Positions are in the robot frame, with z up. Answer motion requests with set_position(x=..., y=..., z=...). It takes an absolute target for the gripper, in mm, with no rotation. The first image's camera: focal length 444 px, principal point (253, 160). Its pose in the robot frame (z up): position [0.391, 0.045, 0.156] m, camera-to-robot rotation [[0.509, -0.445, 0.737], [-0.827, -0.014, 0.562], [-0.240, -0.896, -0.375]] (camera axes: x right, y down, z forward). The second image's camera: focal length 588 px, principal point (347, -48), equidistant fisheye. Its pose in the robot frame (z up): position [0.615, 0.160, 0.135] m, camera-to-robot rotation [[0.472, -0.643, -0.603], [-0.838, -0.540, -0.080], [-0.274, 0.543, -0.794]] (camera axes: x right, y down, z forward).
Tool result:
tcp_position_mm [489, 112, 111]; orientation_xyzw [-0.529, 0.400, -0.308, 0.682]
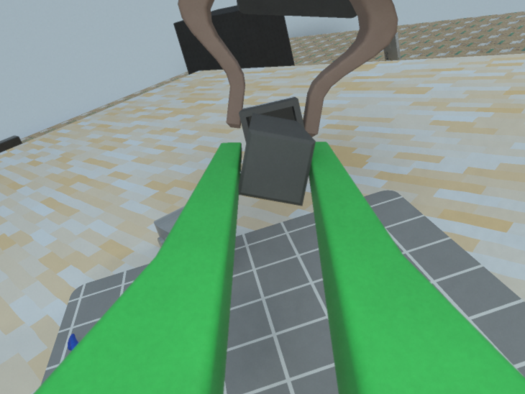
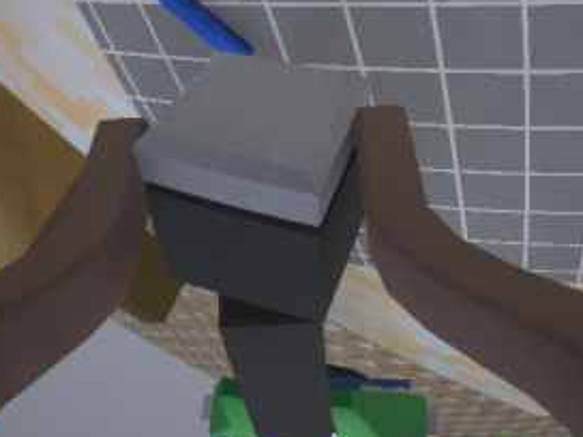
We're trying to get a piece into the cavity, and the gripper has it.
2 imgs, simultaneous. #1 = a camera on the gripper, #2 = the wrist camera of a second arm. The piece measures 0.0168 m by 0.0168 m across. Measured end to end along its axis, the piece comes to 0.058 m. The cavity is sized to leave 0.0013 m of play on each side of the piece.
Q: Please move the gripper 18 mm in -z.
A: set_position(x=489, y=112, z=93)

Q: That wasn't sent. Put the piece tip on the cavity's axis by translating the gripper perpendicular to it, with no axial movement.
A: set_position(x=490, y=110, z=111)

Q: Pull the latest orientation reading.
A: [-0.529, 0.400, -0.308, 0.682]
